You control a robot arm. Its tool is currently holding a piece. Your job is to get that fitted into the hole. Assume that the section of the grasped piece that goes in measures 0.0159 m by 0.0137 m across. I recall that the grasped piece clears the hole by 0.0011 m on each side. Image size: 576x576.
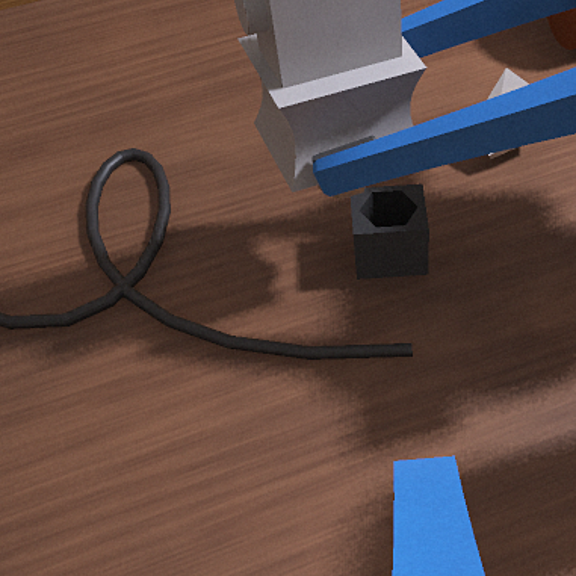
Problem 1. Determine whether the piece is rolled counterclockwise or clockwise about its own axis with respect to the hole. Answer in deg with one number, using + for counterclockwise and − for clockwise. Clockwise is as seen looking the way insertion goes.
19
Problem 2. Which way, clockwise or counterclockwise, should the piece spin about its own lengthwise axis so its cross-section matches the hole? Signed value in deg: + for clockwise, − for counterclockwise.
19
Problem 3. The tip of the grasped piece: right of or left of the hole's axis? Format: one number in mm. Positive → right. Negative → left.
-13.3
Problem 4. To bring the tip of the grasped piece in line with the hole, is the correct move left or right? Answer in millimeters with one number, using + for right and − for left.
13.3
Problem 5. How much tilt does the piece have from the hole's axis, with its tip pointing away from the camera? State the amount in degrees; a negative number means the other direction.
-1
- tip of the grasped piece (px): [343, 183]
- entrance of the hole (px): [388, 208]
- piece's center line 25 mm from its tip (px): [335, 107]
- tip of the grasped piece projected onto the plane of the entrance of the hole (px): [345, 210]
